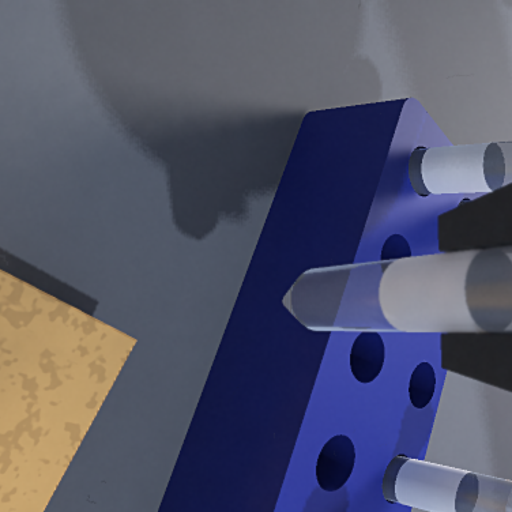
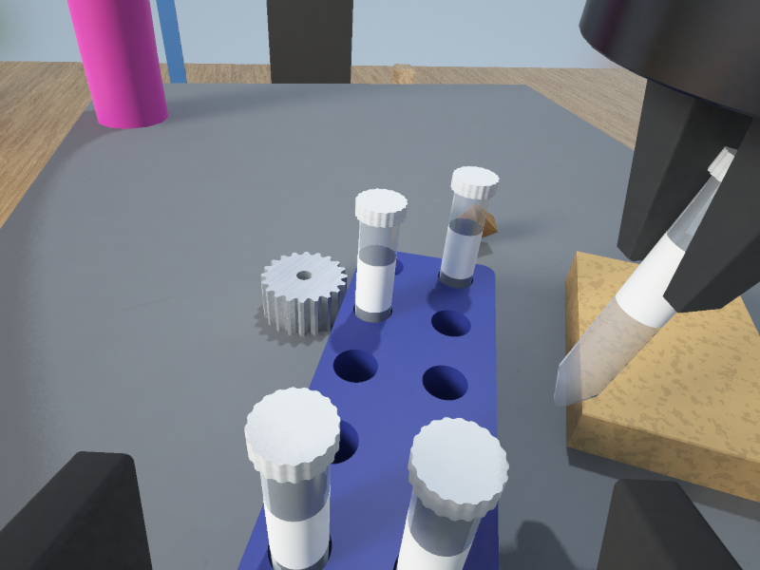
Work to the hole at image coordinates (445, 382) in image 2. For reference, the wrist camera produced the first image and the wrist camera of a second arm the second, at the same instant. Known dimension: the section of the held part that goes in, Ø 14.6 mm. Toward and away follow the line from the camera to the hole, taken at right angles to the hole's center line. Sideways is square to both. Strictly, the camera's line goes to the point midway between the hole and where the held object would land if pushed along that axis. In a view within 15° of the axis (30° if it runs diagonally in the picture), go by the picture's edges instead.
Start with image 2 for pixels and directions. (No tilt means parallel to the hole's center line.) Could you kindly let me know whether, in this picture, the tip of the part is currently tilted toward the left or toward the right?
The tip is tilted toward the left.
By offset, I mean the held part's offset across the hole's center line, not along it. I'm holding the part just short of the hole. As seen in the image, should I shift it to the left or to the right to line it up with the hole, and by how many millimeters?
To the left, 37.5 mm
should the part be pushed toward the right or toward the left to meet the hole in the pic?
toward the left
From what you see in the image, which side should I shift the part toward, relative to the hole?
The left
